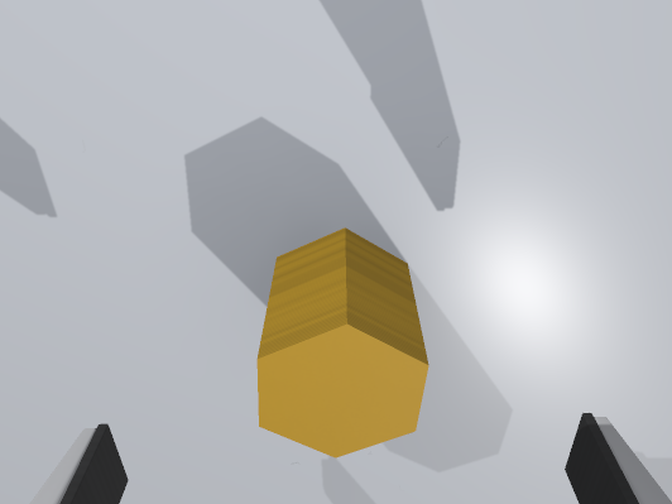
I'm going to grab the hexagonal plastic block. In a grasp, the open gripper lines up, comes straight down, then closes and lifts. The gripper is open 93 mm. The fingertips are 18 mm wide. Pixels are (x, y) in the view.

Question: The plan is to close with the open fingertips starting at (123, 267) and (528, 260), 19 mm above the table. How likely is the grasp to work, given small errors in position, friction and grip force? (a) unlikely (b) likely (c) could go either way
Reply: a
